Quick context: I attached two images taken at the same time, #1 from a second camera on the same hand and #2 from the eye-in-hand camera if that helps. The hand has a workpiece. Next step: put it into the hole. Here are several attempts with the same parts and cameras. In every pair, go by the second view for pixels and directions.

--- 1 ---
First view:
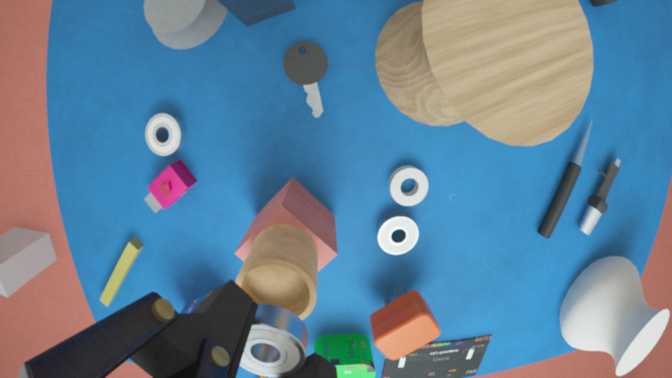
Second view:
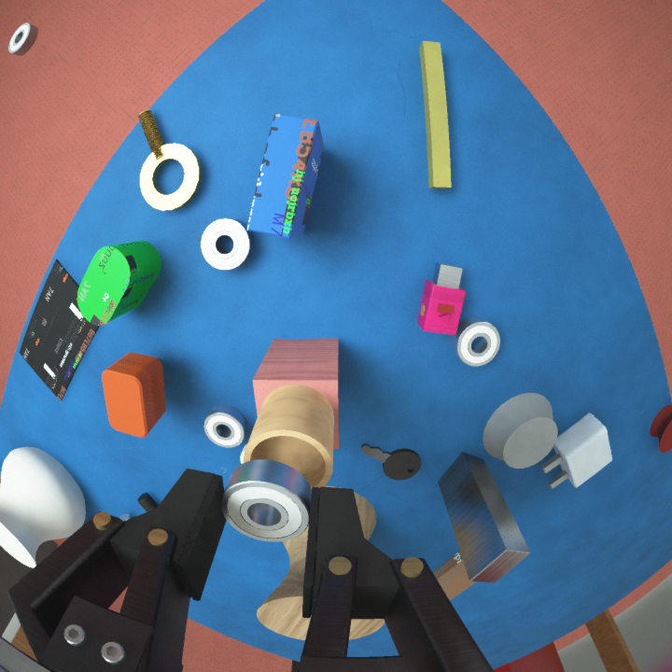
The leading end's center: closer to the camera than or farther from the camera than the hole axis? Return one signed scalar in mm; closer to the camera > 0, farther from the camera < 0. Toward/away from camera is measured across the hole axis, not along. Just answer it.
2.1

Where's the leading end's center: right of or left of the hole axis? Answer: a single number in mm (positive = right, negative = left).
-3.8

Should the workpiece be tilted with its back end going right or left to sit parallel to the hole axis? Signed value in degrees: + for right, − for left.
0

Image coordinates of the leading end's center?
(269, 492)

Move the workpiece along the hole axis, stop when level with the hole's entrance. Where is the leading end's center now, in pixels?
(277, 459)

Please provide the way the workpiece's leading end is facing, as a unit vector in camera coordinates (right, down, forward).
[-0.01, -0.29, 0.96]

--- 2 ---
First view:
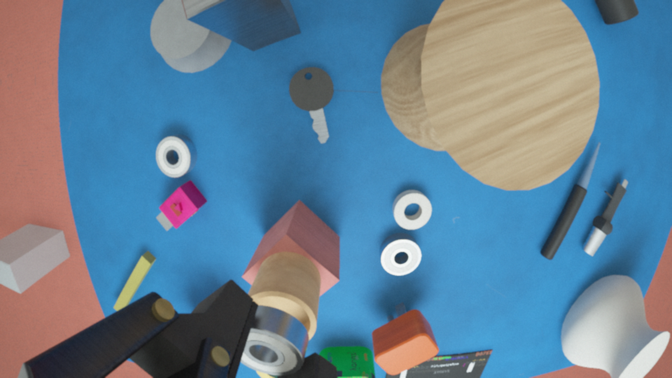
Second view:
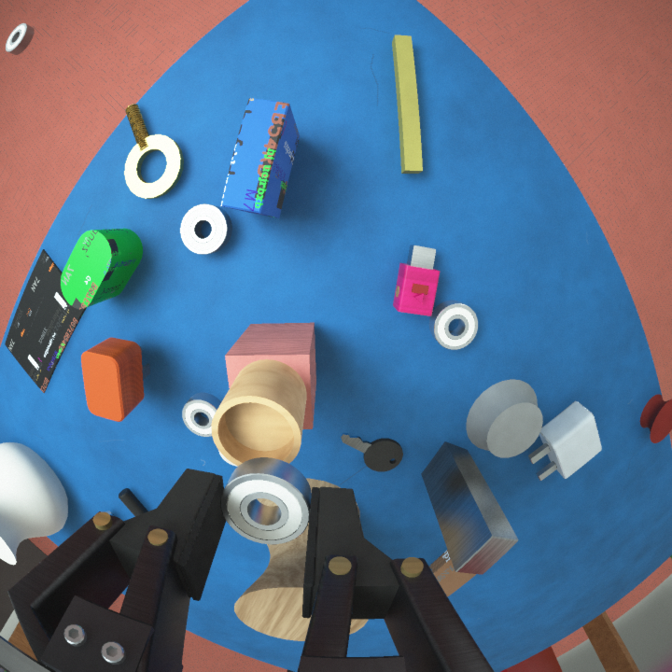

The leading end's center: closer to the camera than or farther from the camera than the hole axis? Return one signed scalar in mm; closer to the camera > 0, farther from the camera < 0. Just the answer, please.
-6.5

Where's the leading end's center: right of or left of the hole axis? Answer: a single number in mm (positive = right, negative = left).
8.7

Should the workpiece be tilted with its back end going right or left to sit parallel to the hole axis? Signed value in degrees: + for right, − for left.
4

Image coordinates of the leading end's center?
(269, 493)

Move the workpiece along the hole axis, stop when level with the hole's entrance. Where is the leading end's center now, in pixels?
(276, 458)

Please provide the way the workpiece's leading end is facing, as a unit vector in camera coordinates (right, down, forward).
[-0.02, -0.13, 0.99]

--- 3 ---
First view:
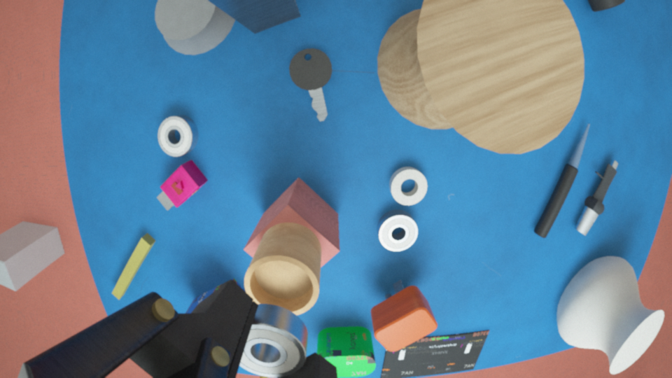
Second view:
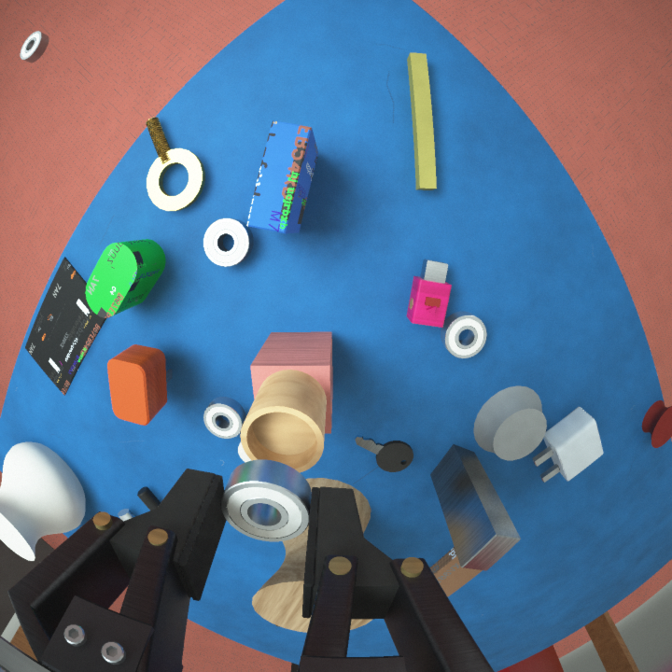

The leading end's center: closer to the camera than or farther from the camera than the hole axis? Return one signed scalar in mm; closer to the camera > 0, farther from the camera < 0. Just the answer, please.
0.0

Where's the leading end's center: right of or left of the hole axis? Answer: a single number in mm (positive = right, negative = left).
0.0

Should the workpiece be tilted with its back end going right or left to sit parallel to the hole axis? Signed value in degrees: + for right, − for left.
0

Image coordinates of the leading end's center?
(269, 492)

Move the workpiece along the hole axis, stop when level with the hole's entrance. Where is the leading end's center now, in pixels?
(281, 442)

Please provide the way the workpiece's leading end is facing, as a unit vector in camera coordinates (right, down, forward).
[-0.01, -0.30, 0.95]

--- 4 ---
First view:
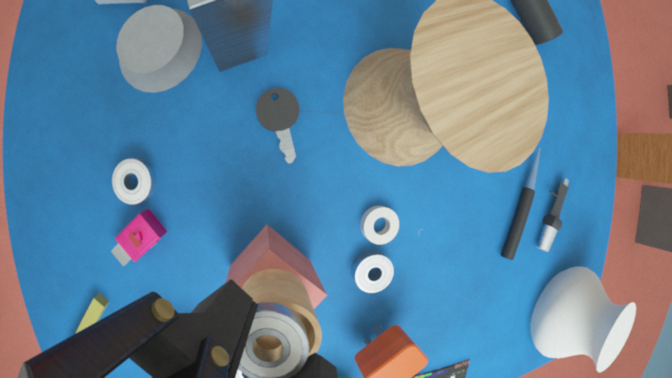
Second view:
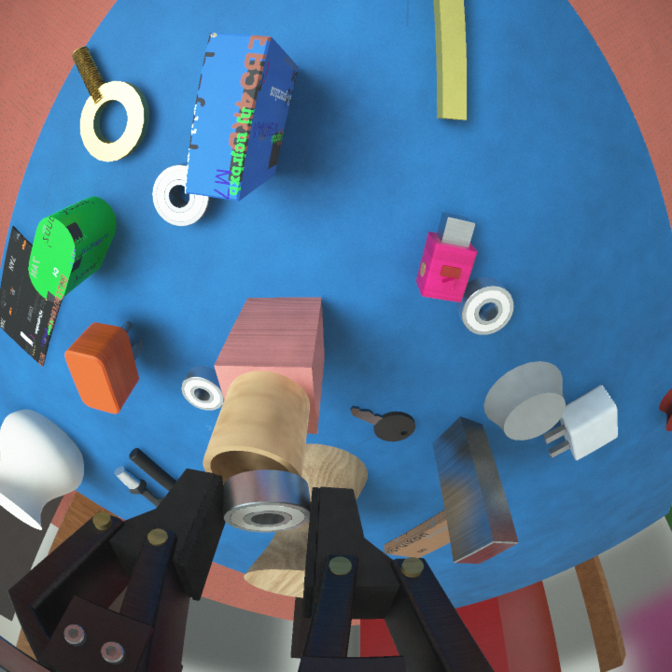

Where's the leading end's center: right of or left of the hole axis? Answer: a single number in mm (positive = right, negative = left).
5.0

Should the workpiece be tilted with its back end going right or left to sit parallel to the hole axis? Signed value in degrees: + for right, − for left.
-12

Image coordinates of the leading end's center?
(265, 489)

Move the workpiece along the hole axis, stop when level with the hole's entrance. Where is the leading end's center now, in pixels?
(268, 477)

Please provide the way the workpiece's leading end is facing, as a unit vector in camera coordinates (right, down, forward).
[-0.17, -0.63, 0.76]

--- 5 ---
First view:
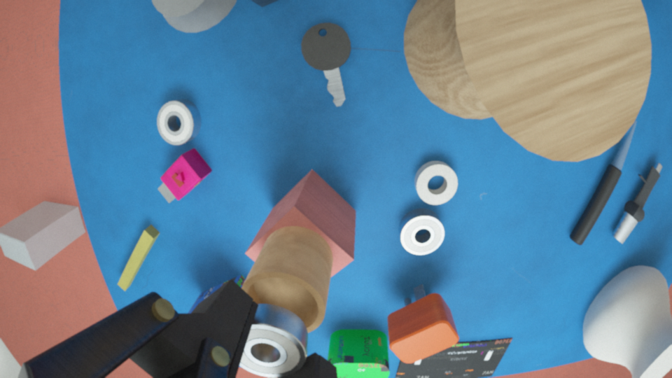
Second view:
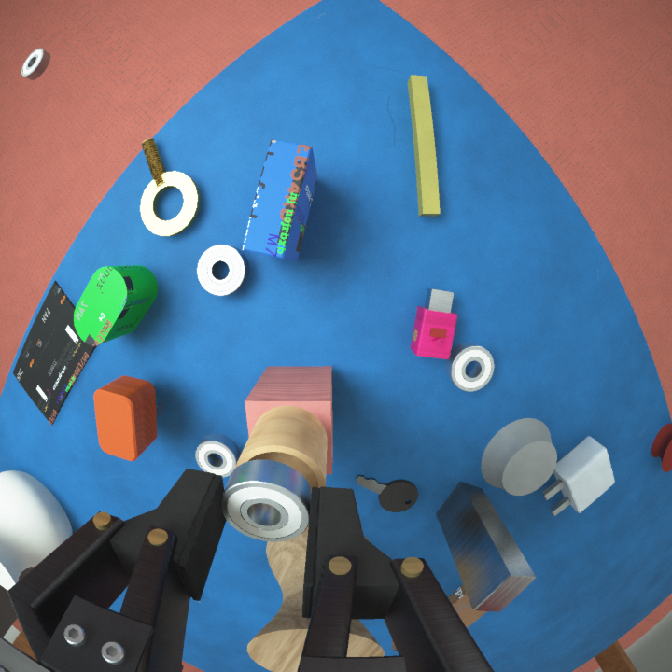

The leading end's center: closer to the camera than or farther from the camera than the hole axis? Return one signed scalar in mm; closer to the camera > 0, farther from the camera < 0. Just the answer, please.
3.6

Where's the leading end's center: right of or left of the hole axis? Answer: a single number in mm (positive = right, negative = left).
-2.2

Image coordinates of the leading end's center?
(269, 492)

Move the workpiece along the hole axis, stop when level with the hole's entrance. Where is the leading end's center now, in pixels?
(274, 474)

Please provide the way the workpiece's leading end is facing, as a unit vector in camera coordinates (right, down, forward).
[-0.01, -0.30, 0.95]

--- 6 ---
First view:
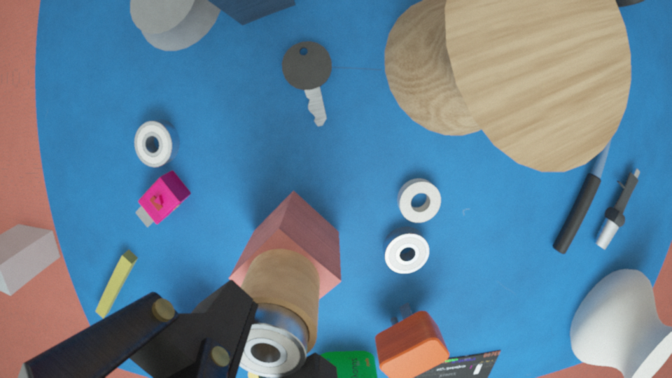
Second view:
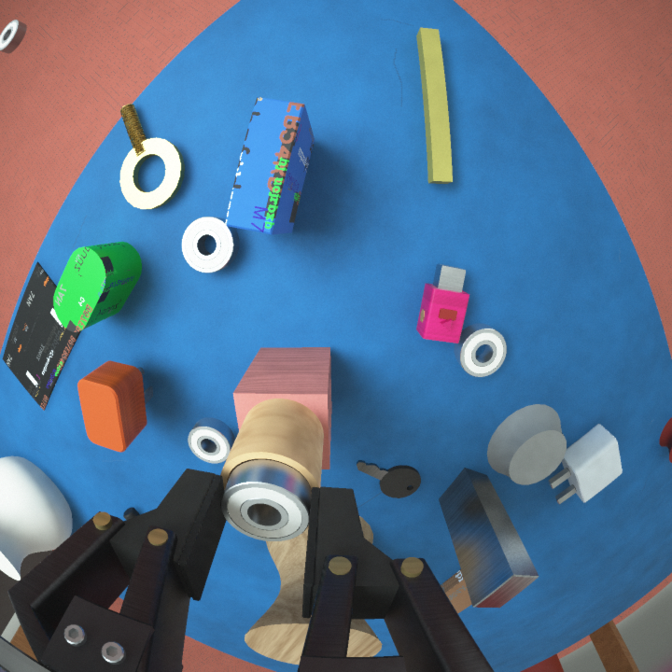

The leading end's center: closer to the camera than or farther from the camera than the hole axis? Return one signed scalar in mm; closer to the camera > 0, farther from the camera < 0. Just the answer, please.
0.2

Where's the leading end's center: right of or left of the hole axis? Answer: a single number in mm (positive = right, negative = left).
0.2

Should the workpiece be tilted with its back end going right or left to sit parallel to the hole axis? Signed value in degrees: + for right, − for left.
0

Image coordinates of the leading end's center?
(269, 491)

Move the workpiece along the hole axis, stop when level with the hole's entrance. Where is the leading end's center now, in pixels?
(269, 491)

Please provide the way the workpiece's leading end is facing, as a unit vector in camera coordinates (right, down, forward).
[-0.01, -0.31, 0.95]
